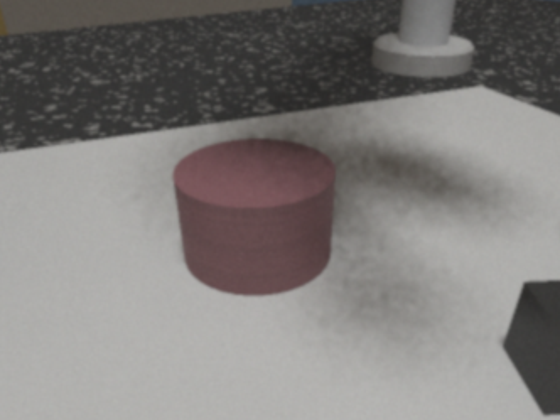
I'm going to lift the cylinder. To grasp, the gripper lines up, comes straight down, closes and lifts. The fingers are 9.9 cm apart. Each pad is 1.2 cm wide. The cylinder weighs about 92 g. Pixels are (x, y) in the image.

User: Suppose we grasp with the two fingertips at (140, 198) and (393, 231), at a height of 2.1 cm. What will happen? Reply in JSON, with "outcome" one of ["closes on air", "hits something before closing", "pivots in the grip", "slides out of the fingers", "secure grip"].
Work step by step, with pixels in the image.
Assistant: Way in: clear.
The fingers overlap it by 1.5 cm from their tips.
Width at the pads: 5.9 cm
Once gripped, the pads press on it about 5° from head-on.
Weight: about 92 g
Center of mass: (256, 211), 0.6 cm horizontally from the middle of where it's gripped
The pads can hold that.
Answer: {"outcome": "secure grip"}
